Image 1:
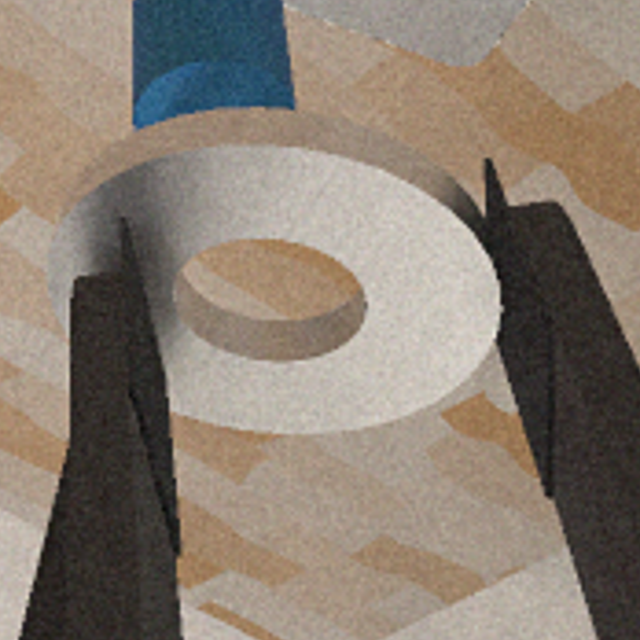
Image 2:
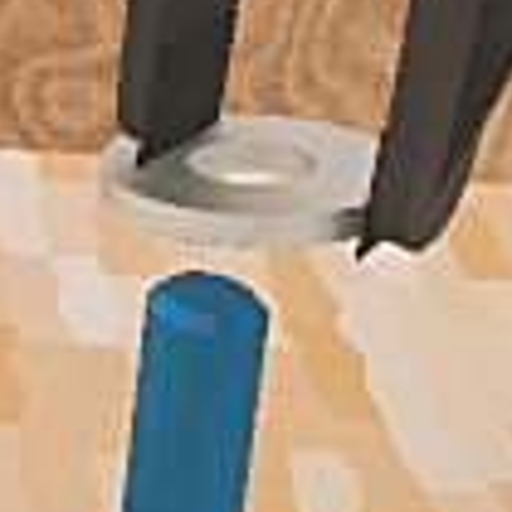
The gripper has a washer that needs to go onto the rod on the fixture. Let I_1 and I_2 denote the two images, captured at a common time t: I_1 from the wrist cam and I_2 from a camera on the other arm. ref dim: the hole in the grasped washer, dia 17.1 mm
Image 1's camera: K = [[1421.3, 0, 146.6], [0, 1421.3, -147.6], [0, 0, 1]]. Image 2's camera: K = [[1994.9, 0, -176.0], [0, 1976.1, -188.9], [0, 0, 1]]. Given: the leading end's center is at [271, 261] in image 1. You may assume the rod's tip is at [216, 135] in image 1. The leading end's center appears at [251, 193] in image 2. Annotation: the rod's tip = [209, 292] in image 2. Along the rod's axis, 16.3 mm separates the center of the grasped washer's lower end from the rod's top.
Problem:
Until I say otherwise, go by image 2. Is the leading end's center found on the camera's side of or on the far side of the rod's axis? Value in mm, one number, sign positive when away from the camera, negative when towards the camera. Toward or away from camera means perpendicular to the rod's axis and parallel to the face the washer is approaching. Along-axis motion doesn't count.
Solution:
-1.8

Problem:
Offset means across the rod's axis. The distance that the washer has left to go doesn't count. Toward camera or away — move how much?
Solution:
1.8 mm away from the camera.

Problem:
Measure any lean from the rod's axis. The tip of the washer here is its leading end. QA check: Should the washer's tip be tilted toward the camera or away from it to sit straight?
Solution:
The tip should be tilted 3° away from the camera.

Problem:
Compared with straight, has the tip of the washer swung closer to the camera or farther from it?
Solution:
closer

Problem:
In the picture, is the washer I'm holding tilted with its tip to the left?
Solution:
No

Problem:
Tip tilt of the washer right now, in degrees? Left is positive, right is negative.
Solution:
-7°
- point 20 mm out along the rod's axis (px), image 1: [226, 299]
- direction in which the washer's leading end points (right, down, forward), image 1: [0.12, -0.58, 0.81]
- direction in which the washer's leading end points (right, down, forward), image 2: [0.04, 0.99, 0.16]
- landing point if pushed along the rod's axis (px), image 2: [237, 303]
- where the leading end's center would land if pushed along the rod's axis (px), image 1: [258, 130]

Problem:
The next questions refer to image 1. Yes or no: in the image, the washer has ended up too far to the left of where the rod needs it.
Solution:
No

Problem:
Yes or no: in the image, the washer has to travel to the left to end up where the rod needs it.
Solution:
Yes
